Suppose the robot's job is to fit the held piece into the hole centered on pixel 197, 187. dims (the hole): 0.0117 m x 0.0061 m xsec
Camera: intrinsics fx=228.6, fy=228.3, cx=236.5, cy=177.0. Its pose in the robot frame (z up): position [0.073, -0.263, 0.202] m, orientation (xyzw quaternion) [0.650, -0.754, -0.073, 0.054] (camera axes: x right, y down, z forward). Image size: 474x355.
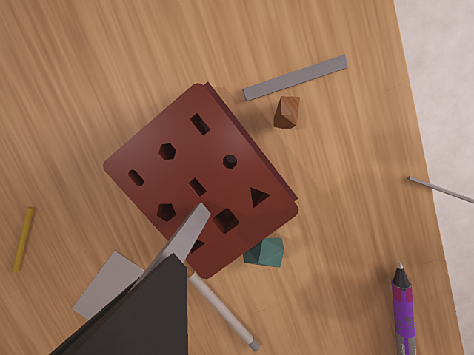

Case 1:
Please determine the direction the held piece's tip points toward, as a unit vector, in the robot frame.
[0.08, -0.14, -0.99]
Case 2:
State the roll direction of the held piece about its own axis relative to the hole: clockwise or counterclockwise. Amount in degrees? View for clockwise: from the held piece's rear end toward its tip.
1° clockwise
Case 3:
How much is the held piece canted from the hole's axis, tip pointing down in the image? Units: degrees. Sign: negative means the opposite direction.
-6
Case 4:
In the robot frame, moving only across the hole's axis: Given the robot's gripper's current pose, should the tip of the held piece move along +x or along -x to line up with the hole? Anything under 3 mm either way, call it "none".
+x
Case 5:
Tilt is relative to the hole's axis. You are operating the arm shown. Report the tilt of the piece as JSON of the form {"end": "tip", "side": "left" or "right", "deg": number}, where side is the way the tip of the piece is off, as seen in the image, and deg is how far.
{"end": "tip", "side": "right", "deg": 7}
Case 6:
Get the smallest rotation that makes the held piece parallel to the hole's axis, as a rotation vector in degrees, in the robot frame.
[8, 5, 0]
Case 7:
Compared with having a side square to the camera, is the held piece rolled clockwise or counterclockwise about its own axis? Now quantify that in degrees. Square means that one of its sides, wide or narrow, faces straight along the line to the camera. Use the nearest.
19° clockwise
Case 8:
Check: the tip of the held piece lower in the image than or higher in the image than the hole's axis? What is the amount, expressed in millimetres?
14.1 mm lower
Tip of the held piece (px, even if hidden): (203, 209)
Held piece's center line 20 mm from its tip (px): (194, 223)
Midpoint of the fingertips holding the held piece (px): (163, 271)
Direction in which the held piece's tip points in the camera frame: [0.14, -0.28, 0.95]
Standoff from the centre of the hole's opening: 3.3 mm
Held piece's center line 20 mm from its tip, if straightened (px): (198, 220)
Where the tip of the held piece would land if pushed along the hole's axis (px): (204, 208)
